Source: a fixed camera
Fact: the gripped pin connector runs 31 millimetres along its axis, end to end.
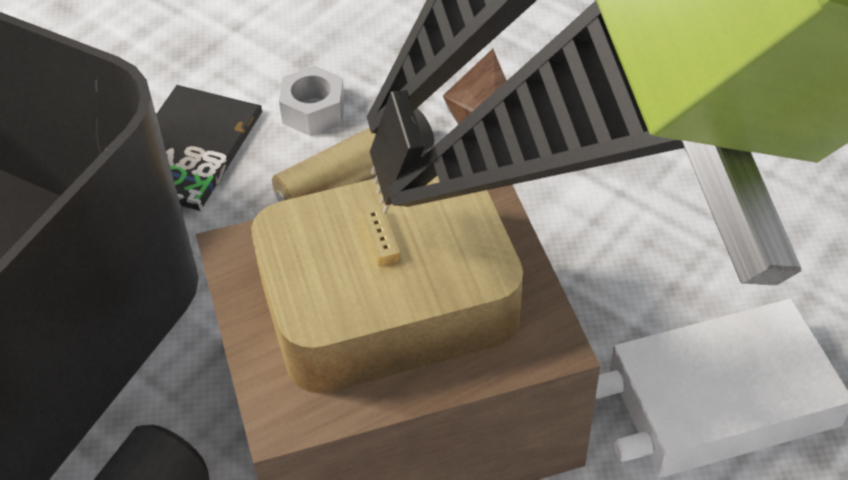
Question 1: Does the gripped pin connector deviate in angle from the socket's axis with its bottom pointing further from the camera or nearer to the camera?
further
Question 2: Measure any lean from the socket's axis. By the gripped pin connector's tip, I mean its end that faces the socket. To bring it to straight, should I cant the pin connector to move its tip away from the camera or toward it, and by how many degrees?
Tip toward the camera, 13°
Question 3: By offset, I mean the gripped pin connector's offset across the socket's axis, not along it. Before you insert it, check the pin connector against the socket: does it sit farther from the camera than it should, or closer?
Farther
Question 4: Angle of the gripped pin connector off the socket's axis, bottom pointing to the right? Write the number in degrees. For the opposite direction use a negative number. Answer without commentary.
-13
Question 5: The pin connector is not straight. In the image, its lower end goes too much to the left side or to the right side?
left
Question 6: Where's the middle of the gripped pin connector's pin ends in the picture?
[378, 192]
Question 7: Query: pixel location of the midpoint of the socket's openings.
[379, 230]
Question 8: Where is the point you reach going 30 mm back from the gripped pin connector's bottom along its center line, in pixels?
[407, 121]
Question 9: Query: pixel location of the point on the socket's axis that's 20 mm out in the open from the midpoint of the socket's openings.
[374, 170]
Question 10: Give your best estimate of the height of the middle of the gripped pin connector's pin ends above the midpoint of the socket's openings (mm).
7.8 mm
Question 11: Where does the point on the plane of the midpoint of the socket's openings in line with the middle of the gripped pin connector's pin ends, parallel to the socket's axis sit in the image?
[380, 215]
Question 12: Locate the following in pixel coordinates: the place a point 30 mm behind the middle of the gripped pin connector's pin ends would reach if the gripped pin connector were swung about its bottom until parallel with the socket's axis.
[371, 95]
